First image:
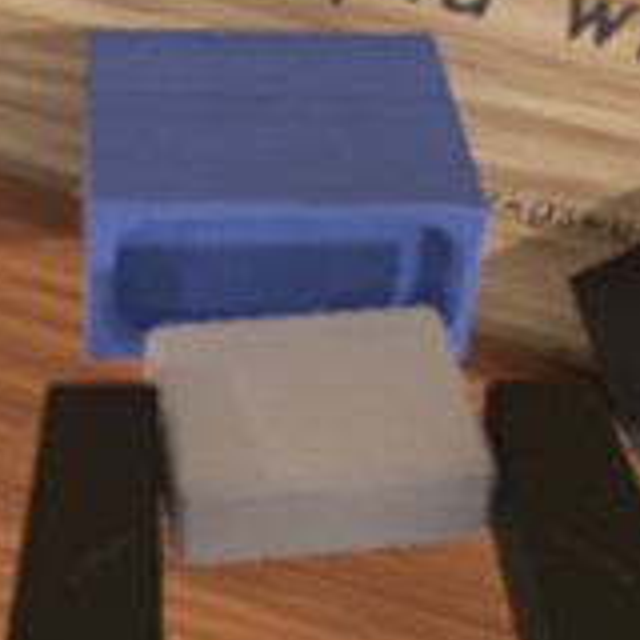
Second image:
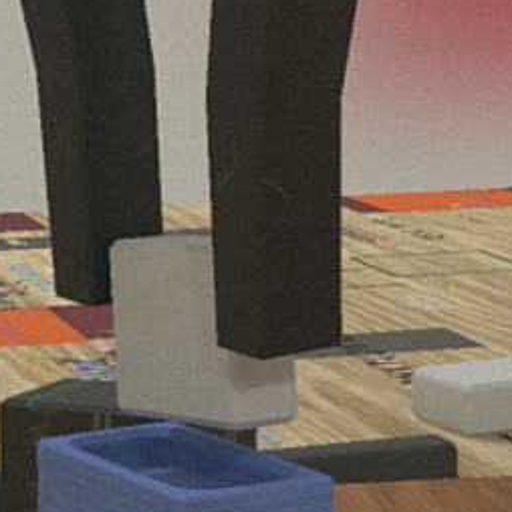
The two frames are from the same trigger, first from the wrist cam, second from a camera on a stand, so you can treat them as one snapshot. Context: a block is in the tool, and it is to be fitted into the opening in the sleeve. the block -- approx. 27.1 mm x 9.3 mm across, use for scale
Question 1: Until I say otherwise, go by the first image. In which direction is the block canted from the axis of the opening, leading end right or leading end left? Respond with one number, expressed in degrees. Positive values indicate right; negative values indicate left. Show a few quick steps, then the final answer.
Leading end at x=290, y=347
20 mm back along its center line: x=336, y=516
If it were straight, that would be at x=315, y=516
The difference has a component of 20.1 px right
At about 12.11 px/mm, that's 20.1 / 12.11 = 1.7 mm
Its rear end leans asin(1.7 / 20) = 5° that way, so its leading end points left
Answer: -5
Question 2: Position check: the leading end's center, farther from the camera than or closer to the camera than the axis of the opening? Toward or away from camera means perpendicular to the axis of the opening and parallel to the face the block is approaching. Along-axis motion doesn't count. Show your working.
The first image: leading end at x=290, y=347, opening at x=283, y=287
The second image: leading end at x=206, y=417, opening at x=179, y=456
Let g be the gap along the axis, d the offset away from the first image's camera, and s the offset to the right in the first image
s ≈ -0.2 mm
In the first image it looks 5.5 mm out along the axis: 0.66 g + 0.75 d = 5.5
In the second image it looks 4.3 mm out along the axis: 0.98 g + 0.14 d + 0.17 s = 4.3
Solving: g = 3.9 mm, d = 3.9 mm
Answer: Farther
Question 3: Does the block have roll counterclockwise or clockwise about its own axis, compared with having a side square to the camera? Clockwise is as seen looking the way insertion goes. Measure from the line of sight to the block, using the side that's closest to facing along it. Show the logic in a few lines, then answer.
Across its leading end, its midline runs from x=154, y=358 to x=424, y=337
Square to the camera, that would run from x=158, y=383 to x=422, y=312
So it's rolled about 14° clockwise
Answer: Clockwise
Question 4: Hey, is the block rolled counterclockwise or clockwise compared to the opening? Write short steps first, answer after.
Across its leading end, its midline runs from x=154, y=358 to x=424, y=337
Matched to the opening, that would run from x=154, y=355 to x=423, y=340
So it's rolled about 2° counterclockwise
Answer: Counterclockwise
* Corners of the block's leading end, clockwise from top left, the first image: x=155, y=327, x=427, y=306, x=420, y=367, x=154, y=388
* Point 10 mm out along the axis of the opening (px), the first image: x=294, y=362
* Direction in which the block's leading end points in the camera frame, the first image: [-0.13, -0.49, 0.86]
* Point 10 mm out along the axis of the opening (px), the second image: x=178, y=369
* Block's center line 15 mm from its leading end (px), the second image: x=198, y=287
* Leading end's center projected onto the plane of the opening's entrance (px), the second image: x=206, y=451
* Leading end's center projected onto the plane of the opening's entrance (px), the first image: x=286, y=318
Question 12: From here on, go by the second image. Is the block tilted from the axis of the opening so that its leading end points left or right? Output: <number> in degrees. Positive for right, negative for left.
2
